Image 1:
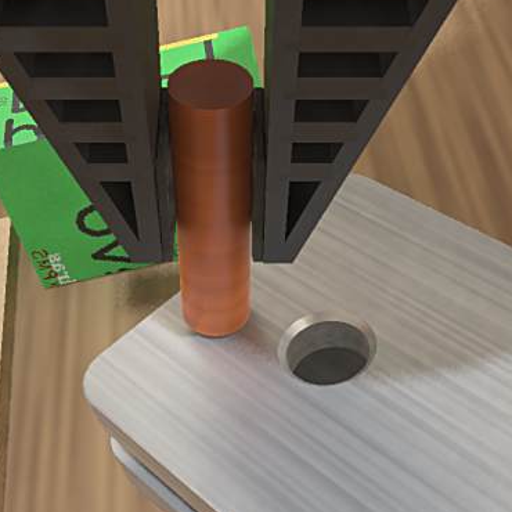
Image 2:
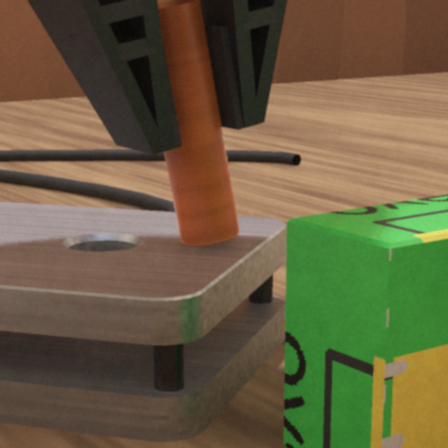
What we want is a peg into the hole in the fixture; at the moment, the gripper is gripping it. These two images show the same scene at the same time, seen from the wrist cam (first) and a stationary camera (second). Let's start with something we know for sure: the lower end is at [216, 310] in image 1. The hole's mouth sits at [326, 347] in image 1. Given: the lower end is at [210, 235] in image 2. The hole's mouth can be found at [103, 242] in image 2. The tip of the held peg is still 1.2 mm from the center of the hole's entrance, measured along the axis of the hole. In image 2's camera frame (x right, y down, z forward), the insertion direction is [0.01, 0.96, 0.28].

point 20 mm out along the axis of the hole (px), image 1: [311, 254]
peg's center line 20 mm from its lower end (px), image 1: [213, 218]
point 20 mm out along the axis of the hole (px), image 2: [99, 135]
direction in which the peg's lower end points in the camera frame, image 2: [0.18, 0.92, 0.34]
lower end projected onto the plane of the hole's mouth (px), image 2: [210, 241]
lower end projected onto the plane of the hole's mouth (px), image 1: [217, 315]

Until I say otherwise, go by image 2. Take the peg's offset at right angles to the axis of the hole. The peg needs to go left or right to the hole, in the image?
Left

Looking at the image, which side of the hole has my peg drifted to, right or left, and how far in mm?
Right, 20.1 mm

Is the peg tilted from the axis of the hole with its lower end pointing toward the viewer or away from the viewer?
away

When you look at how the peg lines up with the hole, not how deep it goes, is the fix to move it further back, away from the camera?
Yes

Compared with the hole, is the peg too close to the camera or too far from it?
Too close

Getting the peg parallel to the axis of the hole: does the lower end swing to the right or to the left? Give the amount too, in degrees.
10° left

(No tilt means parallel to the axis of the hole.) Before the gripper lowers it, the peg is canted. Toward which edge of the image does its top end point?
Left

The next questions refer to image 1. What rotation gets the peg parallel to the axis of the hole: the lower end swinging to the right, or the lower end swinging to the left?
right

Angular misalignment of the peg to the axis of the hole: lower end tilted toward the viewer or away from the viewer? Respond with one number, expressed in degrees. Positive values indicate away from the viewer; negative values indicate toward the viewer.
3

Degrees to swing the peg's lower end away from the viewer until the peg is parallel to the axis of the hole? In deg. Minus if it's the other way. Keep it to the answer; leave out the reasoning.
-3
